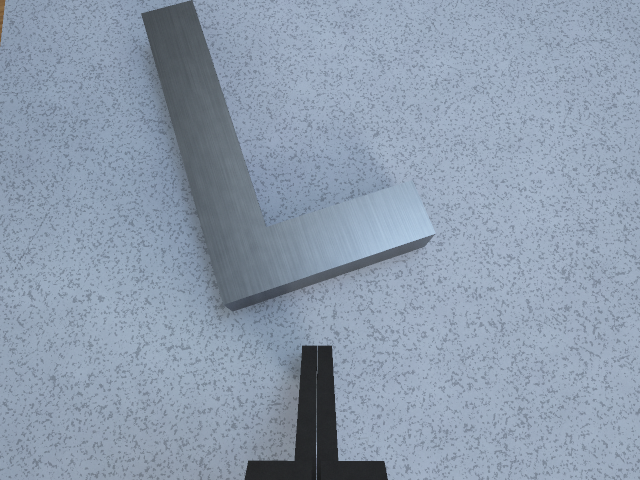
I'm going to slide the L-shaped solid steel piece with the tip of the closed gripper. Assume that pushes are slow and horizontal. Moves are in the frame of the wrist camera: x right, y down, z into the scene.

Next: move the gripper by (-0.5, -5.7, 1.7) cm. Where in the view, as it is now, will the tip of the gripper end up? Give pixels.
(304, 225)

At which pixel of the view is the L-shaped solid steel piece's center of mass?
(251, 173)

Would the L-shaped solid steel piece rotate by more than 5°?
Yes
